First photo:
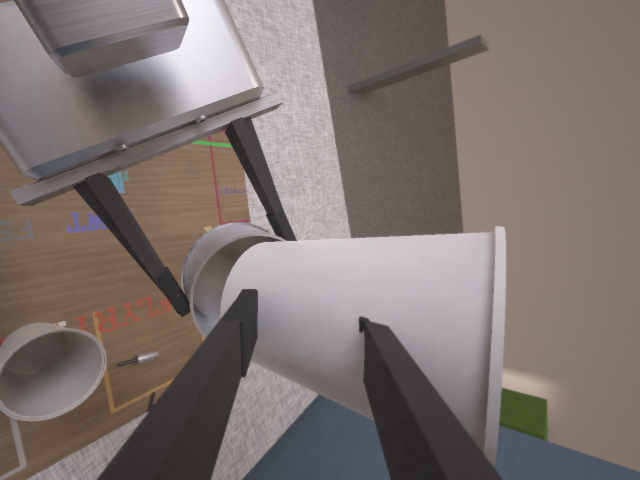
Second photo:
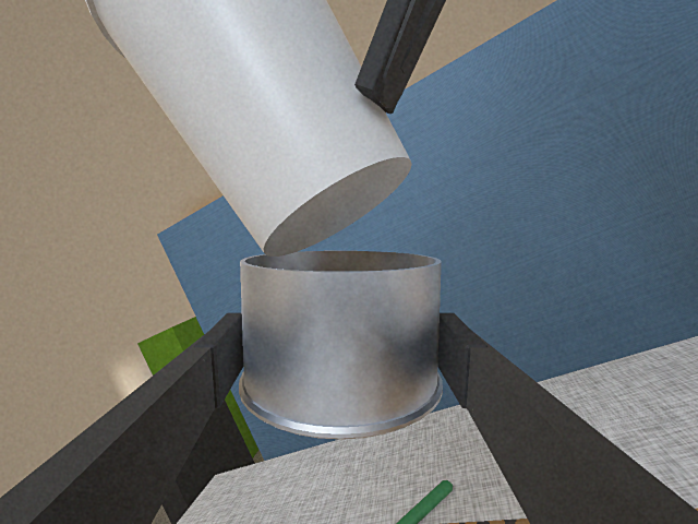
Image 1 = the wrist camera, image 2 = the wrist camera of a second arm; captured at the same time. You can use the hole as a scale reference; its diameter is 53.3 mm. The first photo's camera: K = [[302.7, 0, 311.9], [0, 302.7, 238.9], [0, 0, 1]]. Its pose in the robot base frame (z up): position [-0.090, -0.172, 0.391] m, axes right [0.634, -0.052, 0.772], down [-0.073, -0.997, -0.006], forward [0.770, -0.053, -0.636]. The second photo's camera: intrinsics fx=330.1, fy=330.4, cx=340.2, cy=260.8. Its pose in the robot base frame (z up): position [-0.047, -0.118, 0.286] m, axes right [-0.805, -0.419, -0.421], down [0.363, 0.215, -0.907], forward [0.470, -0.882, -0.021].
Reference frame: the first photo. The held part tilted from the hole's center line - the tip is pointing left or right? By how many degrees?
34° left
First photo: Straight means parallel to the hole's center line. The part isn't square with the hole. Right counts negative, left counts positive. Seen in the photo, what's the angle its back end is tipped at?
-34°
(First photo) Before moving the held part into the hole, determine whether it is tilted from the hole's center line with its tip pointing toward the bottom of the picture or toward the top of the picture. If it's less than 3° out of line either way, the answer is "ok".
ok
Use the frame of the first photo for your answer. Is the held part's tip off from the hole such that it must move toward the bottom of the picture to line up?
Yes
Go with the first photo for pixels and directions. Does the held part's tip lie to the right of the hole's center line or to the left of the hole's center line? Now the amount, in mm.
1 mm left
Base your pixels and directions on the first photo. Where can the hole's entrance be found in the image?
(256, 294)
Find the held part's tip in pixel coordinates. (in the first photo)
(263, 298)
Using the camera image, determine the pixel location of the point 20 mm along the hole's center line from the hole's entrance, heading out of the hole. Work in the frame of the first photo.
(270, 309)
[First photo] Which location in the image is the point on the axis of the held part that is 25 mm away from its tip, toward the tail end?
(317, 309)
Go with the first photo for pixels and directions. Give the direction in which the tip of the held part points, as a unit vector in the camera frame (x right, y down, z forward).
[-0.86, -0.05, 0.50]
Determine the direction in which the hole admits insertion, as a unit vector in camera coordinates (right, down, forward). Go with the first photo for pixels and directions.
[-0.44, -0.14, 0.89]
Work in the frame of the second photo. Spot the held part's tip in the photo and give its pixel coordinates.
(339, 212)
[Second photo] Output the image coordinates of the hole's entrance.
(340, 258)
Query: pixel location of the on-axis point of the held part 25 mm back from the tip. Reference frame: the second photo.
(294, 139)
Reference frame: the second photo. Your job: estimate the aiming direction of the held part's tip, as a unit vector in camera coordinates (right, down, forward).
[0.51, 0.85, -0.12]
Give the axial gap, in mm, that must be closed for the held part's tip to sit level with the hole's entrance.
13 mm
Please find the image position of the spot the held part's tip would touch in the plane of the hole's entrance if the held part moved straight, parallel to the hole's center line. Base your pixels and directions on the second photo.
(339, 259)
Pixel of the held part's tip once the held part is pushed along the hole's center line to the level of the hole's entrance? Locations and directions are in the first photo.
(255, 289)
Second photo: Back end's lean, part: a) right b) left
b
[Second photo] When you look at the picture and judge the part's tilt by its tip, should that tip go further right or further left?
The tip should go further left.
